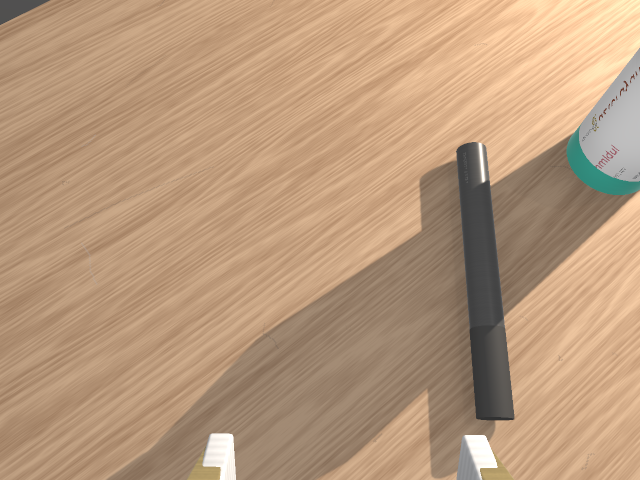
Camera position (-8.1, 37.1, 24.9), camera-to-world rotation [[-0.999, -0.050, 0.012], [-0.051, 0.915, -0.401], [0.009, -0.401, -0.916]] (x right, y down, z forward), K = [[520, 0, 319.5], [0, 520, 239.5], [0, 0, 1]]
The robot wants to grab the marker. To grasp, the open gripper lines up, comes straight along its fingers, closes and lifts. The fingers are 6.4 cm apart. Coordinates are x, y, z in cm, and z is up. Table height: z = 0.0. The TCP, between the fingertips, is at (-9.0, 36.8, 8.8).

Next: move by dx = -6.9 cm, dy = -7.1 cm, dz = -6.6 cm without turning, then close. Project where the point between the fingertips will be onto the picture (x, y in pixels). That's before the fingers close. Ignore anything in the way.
(495, 299)

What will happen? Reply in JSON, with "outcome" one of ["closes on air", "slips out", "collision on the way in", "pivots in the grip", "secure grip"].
{"outcome": "slips out"}

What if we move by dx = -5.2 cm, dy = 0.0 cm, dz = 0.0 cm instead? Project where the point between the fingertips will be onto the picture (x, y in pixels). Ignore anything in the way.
(529, 467)

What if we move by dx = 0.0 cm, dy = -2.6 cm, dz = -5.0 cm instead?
(341, 389)
